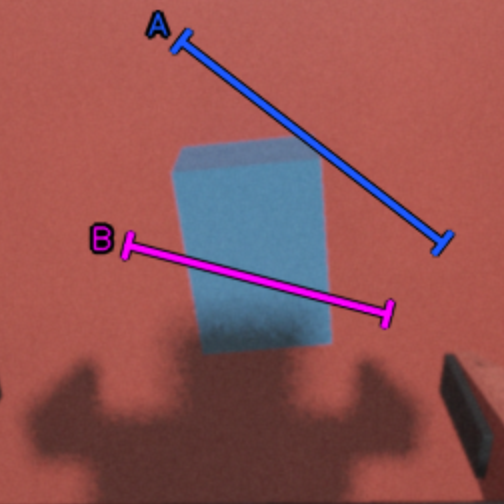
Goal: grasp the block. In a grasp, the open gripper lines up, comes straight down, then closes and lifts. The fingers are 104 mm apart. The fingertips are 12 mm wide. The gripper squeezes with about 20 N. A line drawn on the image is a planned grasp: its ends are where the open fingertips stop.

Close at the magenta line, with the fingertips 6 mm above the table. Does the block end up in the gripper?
Yes
